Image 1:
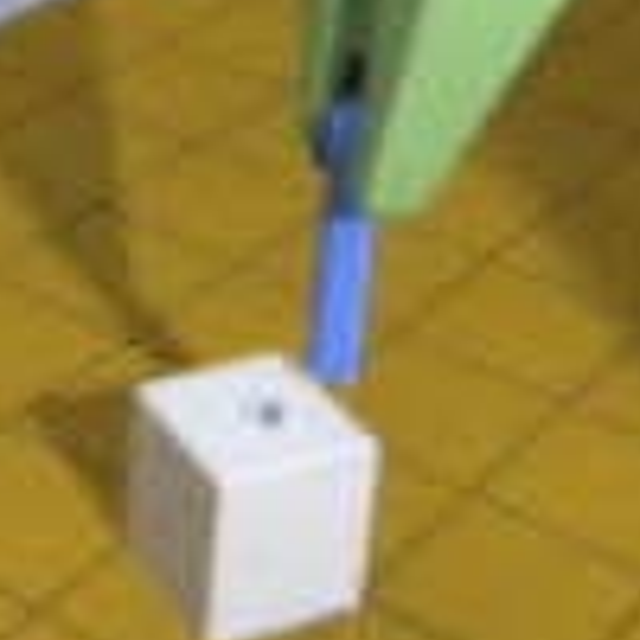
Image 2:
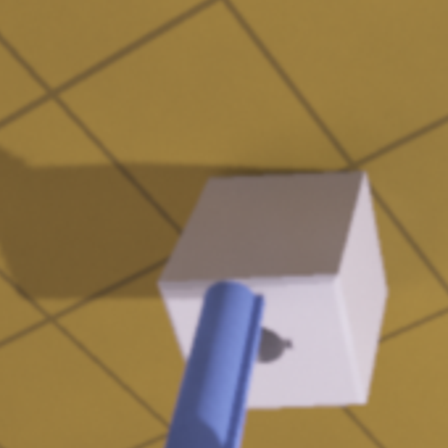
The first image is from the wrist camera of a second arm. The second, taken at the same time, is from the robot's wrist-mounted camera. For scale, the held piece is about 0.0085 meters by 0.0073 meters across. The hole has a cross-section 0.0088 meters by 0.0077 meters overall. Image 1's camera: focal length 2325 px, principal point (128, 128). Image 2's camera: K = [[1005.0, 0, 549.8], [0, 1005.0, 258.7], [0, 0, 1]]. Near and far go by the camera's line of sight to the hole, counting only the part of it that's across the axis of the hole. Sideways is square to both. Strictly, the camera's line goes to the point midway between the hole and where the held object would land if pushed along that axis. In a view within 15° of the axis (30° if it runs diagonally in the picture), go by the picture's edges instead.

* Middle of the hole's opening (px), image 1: (258, 408)
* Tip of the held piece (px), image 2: (230, 298)
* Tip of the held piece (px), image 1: (330, 365)
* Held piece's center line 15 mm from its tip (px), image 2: (213, 373)
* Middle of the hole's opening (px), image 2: (260, 345)
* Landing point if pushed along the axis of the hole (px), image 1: (328, 388)
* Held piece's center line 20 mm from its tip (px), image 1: (341, 257)
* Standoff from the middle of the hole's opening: 0.004 m
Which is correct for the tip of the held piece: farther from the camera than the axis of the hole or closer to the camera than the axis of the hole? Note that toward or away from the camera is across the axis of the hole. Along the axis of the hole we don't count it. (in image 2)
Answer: Closer
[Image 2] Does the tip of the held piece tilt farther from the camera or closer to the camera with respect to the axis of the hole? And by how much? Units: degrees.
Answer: 1° closer
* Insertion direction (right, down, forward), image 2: [-0.01, -0.59, 0.81]
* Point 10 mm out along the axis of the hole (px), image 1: (263, 351)
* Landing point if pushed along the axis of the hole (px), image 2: (237, 280)
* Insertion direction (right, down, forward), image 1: [-0.05, 0.89, 0.46]
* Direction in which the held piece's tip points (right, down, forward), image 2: [-0.09, -0.64, 0.77]
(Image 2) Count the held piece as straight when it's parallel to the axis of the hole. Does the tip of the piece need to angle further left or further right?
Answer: Further right
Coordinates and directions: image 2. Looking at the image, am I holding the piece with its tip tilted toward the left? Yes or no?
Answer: Yes
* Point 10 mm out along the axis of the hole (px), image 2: (245, 390)
